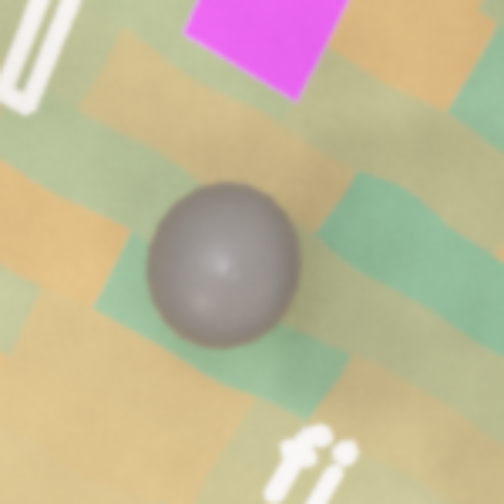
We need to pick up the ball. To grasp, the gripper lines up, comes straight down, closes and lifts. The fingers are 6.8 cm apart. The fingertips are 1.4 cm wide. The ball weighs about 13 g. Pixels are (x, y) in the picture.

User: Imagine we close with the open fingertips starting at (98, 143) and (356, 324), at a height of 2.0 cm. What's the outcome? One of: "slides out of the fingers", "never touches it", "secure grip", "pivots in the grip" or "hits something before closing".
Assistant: secure grip
